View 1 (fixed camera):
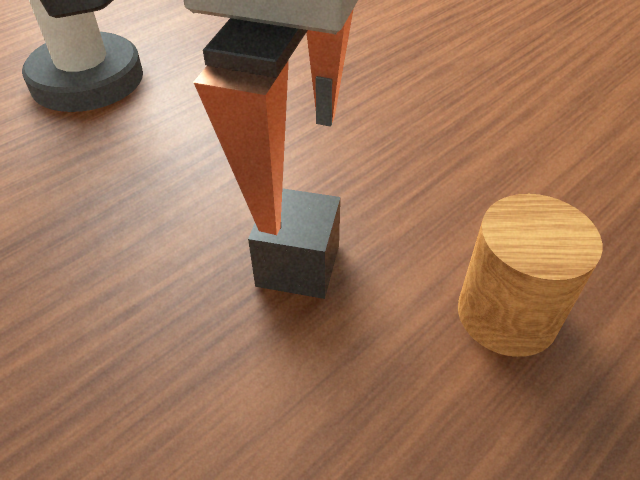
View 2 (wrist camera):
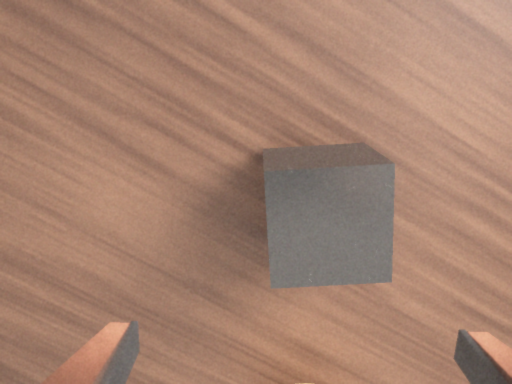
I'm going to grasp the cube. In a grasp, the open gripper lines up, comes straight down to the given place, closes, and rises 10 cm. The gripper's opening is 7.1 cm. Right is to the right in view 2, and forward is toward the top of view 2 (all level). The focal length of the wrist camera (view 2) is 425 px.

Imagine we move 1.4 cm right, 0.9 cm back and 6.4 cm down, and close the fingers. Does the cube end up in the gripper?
Yes

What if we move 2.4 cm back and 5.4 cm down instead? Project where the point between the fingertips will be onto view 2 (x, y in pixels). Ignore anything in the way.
(283, 306)

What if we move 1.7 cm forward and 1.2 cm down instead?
(295, 247)

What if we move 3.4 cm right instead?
(447, 340)
